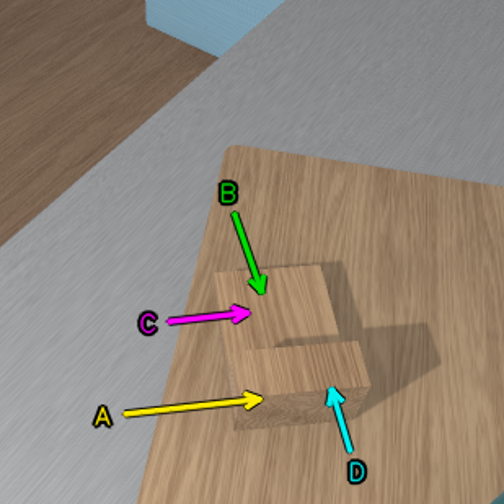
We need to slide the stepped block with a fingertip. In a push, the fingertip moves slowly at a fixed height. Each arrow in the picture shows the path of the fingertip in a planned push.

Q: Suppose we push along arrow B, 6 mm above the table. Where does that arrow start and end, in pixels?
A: From (234, 214) to (261, 291)

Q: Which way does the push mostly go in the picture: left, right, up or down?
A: down

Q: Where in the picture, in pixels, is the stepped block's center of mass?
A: (285, 354)

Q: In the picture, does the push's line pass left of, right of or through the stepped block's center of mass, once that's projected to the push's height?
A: Through it

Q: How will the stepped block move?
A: It slides along with almost no turn.
